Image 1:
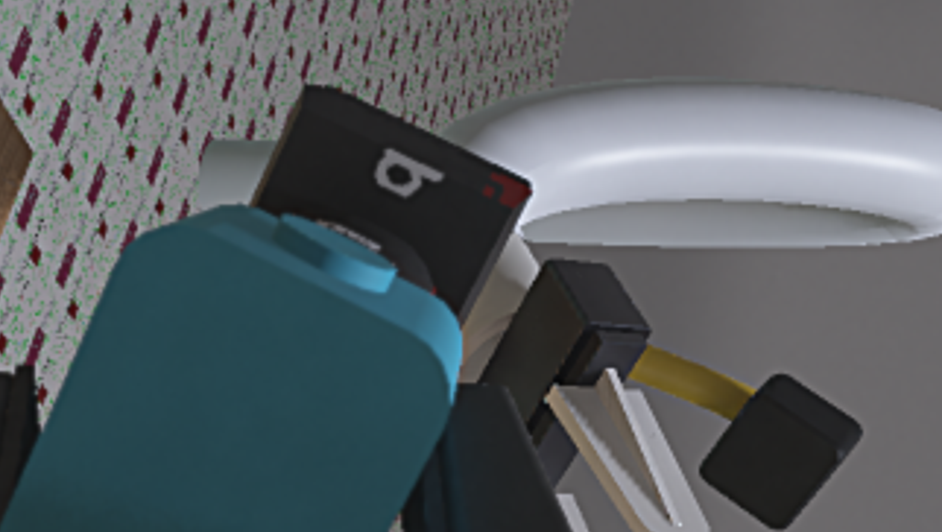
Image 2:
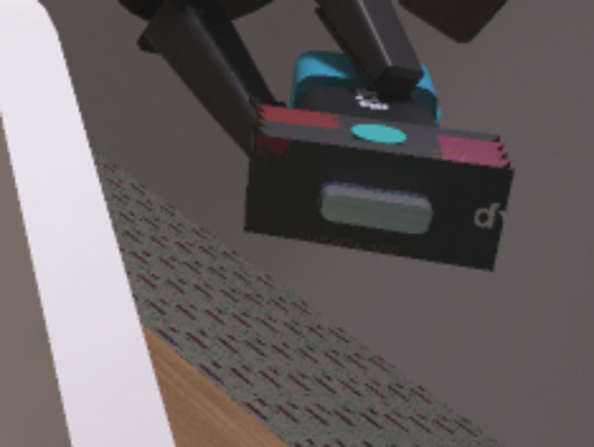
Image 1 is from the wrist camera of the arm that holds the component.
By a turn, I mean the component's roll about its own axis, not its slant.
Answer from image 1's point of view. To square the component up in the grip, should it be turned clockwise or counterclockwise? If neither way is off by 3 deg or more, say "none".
Counterclockwise
